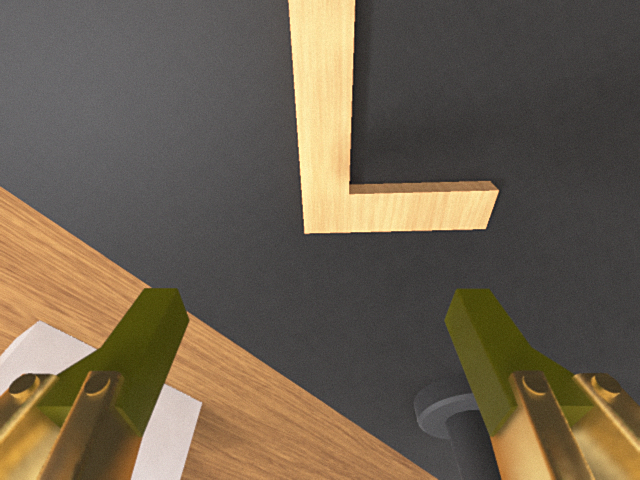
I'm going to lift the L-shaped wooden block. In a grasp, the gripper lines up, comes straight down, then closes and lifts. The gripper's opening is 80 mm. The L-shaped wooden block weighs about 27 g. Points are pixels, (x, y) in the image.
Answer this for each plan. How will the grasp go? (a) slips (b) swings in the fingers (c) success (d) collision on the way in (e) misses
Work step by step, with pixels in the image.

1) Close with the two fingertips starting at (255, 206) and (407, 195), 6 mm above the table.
Way in: a finger hits the L-shaped wooden block at (407, 211).
Answer: d
